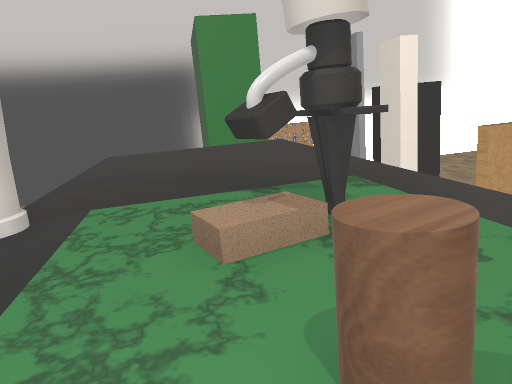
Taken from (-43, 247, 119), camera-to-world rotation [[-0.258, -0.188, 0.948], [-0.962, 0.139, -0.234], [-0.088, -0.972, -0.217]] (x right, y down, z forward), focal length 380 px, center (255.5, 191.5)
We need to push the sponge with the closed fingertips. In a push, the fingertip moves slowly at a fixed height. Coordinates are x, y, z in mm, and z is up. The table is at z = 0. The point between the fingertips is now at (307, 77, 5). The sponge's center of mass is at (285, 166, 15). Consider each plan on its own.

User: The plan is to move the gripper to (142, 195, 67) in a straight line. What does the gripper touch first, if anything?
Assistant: The sponge

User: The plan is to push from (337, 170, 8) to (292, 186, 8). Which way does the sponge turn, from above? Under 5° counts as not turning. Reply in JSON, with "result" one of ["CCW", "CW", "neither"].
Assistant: {"result": "CCW"}

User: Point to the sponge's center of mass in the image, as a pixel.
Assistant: (258, 222)

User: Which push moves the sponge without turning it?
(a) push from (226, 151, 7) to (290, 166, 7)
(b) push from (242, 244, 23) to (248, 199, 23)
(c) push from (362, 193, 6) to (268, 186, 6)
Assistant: (a)

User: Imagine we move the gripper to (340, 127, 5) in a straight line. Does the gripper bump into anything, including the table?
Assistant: Yes

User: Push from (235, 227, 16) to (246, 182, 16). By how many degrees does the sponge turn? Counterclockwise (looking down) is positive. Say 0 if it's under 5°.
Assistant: 16

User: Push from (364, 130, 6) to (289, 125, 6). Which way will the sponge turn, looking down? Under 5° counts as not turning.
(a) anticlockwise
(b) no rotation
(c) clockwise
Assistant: c

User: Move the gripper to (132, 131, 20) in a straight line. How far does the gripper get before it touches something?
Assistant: All the way

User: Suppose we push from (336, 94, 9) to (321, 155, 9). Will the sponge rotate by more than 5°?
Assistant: Yes.

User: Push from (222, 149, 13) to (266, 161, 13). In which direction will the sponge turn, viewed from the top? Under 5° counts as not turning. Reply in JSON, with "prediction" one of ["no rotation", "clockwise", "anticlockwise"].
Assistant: {"prediction": "no rotation"}
